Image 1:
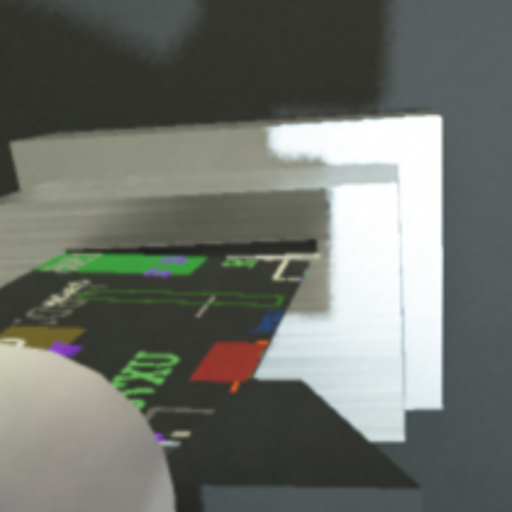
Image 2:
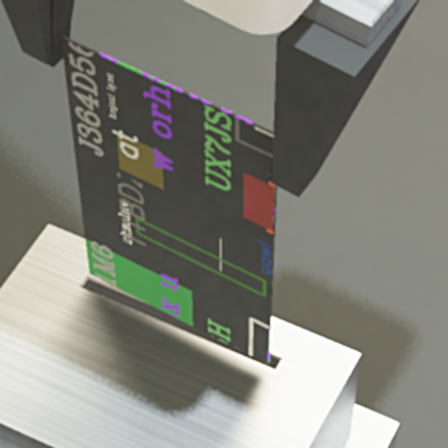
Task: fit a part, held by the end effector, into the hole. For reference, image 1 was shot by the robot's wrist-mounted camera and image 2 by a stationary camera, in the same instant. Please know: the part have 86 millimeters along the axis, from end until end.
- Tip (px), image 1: x=186, y=258
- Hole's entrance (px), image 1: x=189, y=252
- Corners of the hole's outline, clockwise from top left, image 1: x=64, y=250, x=316, y=239, x=317, y=254, x=67, y=264
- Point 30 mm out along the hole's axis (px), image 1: x=145, y=288
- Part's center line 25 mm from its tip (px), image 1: x=150, y=289
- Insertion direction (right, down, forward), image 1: [0.09, -0.41, 0.91]
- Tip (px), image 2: x=177, y=317
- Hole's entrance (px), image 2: x=179, y=321
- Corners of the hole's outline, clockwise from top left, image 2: x=87, y=277, x=280, y=358, x=274, y=368, x=81, y=286
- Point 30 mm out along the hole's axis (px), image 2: x=175, y=250
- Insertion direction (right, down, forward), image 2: [-0.01, 0.58, 0.82]
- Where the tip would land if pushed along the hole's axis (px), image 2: x=178, y=323
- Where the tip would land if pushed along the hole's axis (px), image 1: x=189, y=255
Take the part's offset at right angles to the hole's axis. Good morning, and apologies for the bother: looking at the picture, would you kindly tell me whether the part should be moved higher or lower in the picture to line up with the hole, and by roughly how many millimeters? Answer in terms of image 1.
Higher, by 0.7 mm
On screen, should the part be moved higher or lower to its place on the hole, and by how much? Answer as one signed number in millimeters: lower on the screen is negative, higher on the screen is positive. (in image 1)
+0.7 mm
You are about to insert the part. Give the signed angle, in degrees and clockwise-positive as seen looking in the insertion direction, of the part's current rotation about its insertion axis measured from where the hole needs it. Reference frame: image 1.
+4°
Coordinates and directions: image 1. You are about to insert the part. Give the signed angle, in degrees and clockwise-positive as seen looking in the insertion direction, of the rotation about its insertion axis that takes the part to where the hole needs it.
-4°
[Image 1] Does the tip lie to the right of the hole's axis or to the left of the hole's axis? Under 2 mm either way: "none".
none
